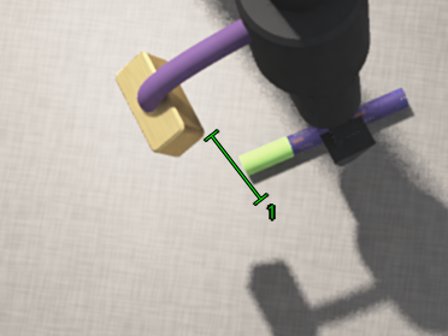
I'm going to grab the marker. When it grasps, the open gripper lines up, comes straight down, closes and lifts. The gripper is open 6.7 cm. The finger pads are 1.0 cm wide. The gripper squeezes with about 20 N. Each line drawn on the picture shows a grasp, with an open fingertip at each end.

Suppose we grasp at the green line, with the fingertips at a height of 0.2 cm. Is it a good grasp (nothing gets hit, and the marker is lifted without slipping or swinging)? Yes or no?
No
